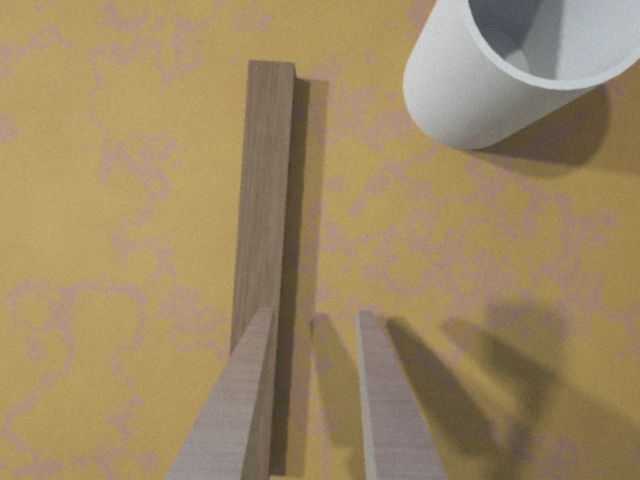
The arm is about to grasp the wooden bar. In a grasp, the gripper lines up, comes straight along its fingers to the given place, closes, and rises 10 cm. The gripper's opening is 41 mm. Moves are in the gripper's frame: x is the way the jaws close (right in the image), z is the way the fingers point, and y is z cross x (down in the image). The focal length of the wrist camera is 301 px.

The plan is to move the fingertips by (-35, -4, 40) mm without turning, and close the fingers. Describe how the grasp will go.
It's held firmly, and lifts cleanly.

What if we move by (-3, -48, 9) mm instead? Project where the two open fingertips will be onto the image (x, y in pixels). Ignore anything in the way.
(262, 224) and (360, 228)

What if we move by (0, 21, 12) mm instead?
(279, 318) and (351, 321)

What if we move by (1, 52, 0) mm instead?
(281, 365) and (348, 367)

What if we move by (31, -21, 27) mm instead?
(337, 247) and (416, 250)
